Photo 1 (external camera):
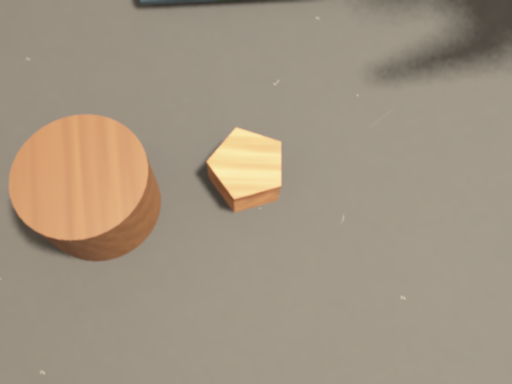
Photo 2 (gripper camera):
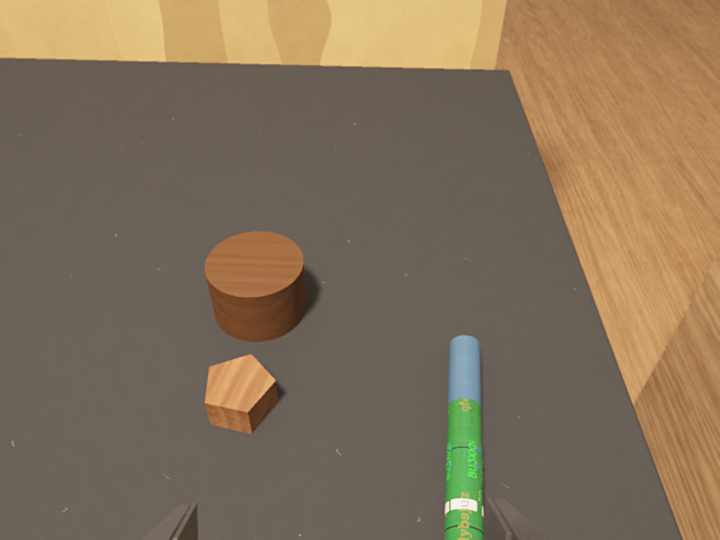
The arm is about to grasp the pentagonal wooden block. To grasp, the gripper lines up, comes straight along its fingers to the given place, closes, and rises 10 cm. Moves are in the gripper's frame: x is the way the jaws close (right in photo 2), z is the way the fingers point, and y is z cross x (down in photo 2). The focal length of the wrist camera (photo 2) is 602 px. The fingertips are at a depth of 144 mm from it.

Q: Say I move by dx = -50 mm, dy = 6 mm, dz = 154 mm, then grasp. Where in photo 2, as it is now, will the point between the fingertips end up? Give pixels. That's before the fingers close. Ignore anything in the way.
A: (240, 388)

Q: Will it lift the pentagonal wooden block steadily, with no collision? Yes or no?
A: Yes

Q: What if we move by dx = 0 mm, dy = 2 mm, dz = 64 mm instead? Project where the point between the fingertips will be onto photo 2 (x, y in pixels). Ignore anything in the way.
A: (342, 439)

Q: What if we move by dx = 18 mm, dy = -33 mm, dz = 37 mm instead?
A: (403, 354)

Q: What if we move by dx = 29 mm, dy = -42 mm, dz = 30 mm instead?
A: (442, 327)

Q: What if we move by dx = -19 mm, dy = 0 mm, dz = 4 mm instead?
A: (264, 513)
